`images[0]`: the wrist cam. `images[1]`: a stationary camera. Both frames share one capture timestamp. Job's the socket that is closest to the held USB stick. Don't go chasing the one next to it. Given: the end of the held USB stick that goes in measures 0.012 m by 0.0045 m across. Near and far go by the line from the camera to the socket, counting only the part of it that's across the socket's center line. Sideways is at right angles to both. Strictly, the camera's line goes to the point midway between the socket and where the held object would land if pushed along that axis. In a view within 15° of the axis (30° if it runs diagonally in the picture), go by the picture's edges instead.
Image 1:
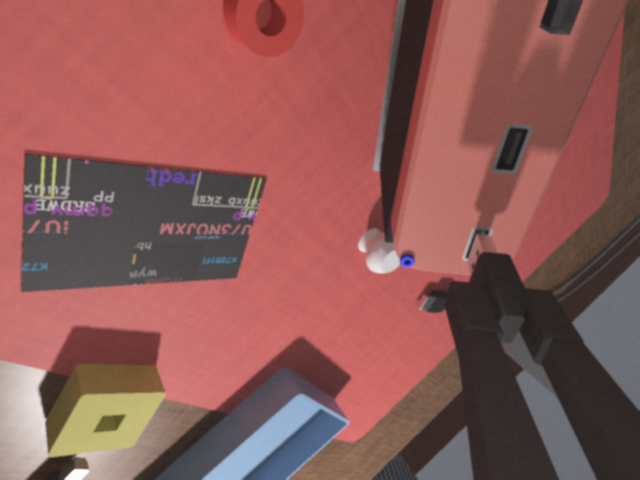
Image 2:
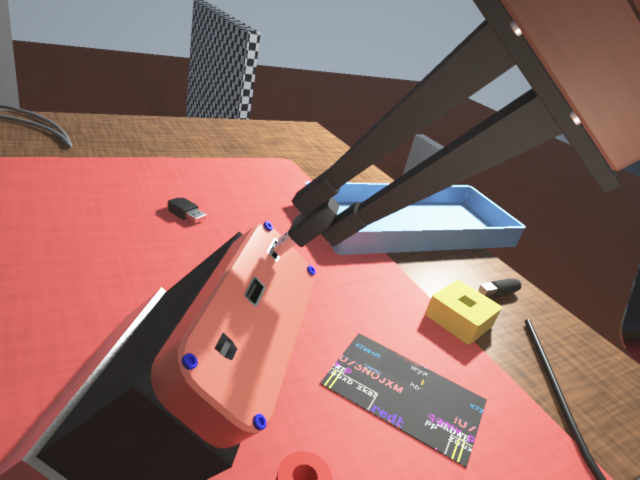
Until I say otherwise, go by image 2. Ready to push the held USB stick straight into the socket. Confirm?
Yes. It's lined up and straight, so guide it straight in.
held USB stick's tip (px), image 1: (478, 249)
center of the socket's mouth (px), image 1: (477, 244)
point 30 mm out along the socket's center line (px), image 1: (501, 311)
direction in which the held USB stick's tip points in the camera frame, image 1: [0.08, -0.60, 0.79]
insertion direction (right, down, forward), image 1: [0.08, -0.60, 0.79]
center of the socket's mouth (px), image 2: (275, 249)
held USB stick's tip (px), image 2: (279, 247)
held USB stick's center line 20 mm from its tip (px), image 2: (310, 223)
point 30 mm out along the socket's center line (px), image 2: (323, 213)
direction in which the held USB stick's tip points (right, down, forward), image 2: [-0.73, 0.53, 0.43]
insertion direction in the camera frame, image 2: [-0.73, 0.53, 0.43]
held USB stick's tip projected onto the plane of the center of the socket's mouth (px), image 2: (275, 249)
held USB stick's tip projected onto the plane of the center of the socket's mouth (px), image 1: (476, 244)
